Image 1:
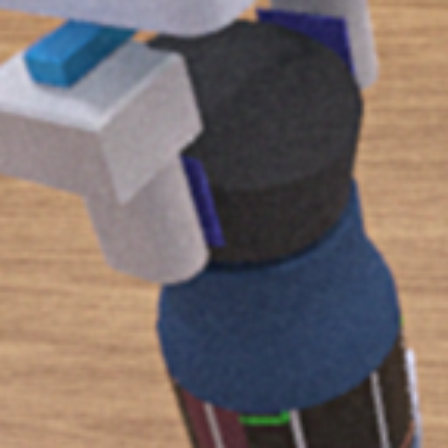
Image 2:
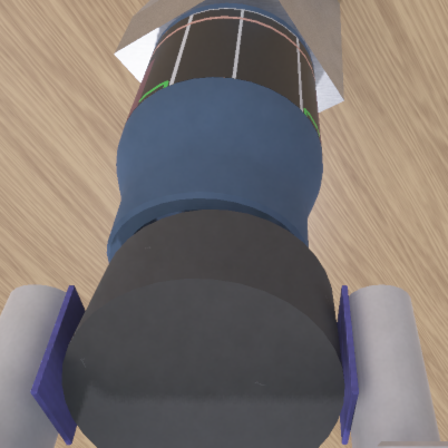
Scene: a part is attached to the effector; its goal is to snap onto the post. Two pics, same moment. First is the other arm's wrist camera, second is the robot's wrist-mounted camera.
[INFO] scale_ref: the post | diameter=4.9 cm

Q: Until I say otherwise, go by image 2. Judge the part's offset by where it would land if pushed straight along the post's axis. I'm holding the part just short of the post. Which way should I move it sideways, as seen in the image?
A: Left.
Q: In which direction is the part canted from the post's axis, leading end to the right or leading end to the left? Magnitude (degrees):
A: Right, 3 degrees
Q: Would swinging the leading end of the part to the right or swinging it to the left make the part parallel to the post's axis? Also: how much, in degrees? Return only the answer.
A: Left, 3 degrees
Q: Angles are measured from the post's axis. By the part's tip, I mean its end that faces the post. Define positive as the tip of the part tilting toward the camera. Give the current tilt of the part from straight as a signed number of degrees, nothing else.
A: -16
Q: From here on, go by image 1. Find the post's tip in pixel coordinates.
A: [251, 203]
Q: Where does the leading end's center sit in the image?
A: [231, 172]
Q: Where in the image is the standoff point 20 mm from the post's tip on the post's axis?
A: [235, 132]
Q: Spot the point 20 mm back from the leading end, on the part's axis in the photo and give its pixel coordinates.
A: [235, 104]
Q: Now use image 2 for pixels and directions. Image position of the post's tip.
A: [208, 265]
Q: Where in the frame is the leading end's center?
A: [217, 309]
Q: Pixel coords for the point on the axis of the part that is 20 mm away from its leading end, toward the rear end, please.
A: [205, 383]
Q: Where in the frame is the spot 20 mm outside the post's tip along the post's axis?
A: [198, 345]
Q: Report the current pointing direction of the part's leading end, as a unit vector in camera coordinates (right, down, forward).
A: [0.00, -0.36, 0.93]
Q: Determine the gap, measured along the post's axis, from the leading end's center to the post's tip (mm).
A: 11.1 mm
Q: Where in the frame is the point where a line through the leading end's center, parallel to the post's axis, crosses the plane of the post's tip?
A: [222, 267]
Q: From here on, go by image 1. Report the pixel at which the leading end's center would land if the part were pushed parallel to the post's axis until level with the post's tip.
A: [240, 211]
